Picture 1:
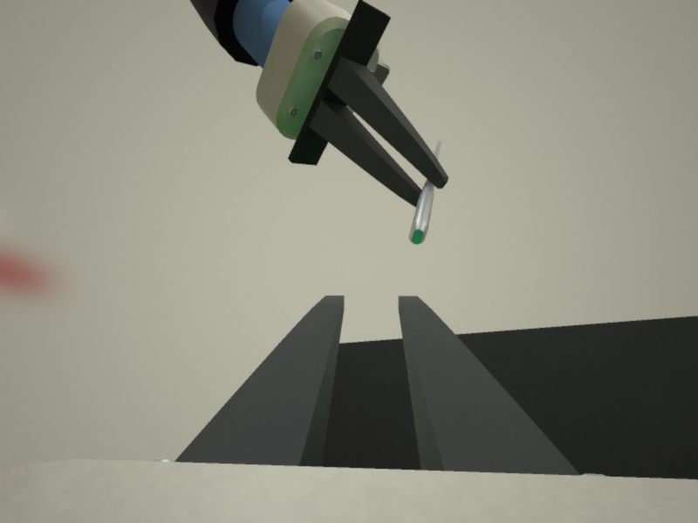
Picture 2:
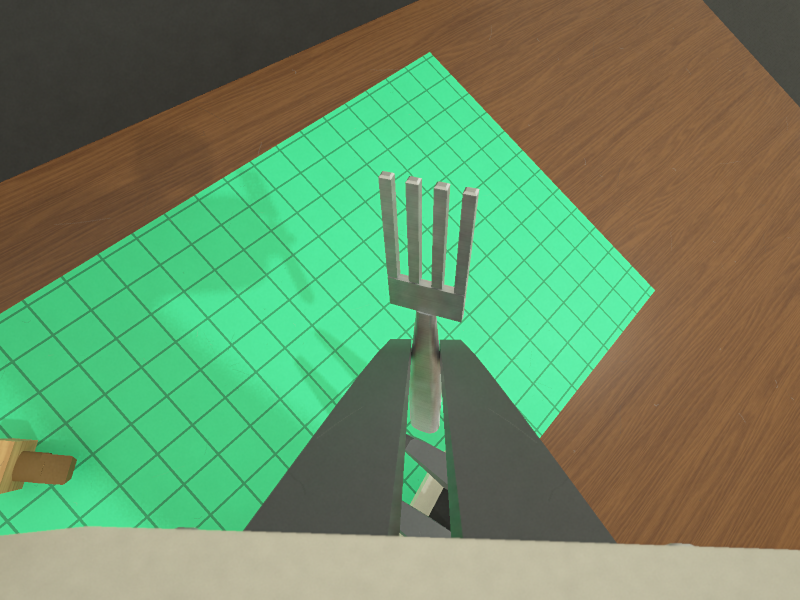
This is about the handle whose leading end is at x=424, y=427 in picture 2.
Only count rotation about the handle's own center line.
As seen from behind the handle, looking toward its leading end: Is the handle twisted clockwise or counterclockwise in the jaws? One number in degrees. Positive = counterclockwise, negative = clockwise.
-18
